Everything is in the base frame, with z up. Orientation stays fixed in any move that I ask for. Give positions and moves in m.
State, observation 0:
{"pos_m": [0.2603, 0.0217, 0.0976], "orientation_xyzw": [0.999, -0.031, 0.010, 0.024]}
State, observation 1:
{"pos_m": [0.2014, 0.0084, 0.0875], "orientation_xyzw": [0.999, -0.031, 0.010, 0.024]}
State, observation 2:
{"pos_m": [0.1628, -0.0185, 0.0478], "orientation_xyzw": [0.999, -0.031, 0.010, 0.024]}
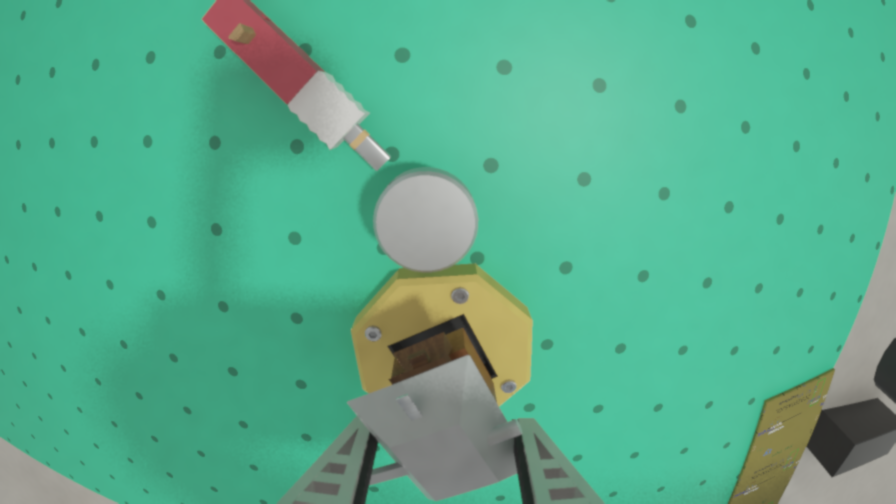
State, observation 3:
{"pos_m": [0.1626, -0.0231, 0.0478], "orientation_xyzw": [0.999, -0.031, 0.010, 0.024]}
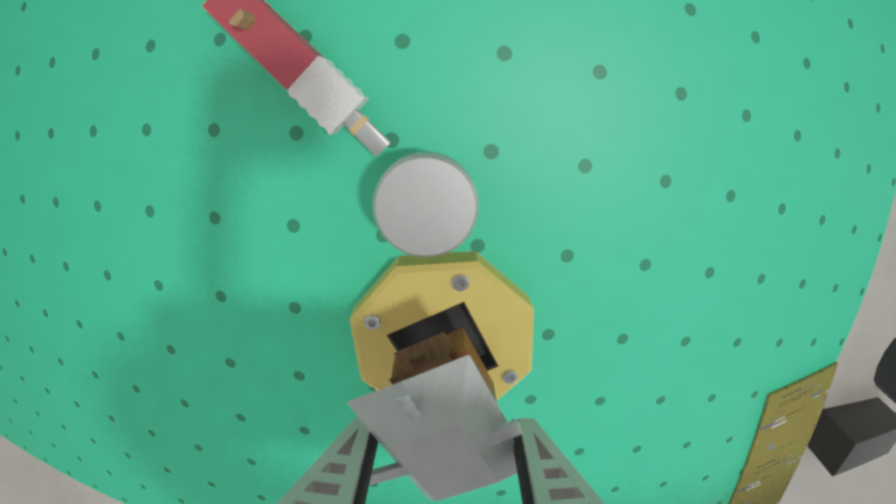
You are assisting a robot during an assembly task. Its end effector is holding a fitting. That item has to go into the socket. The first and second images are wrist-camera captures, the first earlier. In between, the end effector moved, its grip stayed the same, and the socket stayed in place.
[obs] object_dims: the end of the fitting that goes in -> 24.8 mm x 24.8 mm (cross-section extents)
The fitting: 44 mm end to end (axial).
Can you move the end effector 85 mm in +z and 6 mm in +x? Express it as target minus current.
[0.0060, 0.0000, 0.0850]
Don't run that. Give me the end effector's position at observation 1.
[0.2014, 0.0084, 0.0875]
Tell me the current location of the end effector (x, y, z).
[0.1626, -0.0231, 0.0478]
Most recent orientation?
[0.999, -0.031, 0.010, 0.024]
